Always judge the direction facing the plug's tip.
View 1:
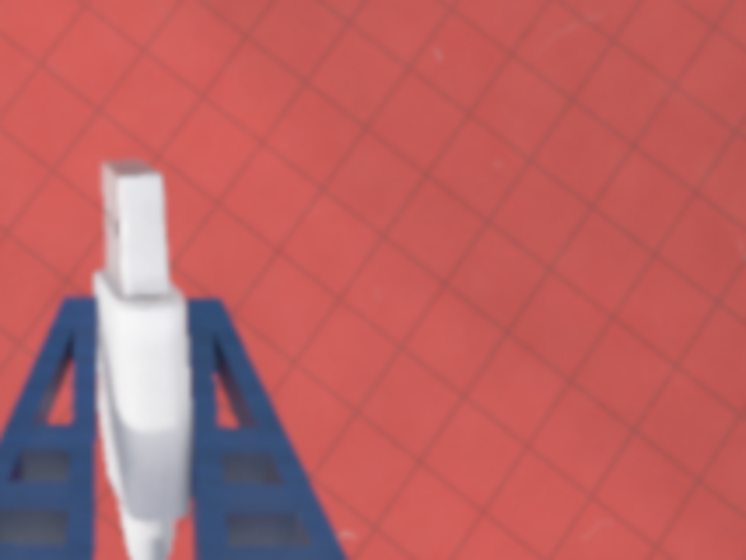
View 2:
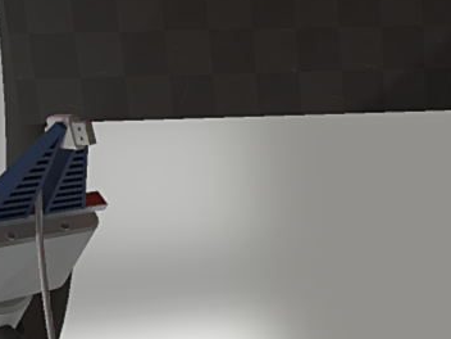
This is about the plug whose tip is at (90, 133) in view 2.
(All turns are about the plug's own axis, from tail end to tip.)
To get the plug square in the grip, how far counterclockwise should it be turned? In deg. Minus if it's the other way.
-9
